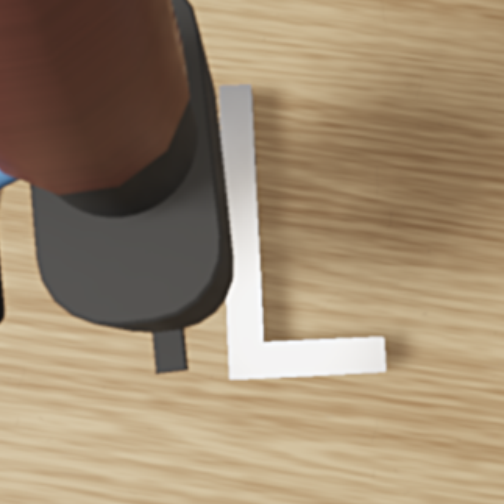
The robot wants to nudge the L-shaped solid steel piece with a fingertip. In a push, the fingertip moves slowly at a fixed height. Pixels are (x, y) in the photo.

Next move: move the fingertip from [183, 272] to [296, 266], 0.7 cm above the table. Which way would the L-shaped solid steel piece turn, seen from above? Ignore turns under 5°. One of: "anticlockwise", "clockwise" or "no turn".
no turn
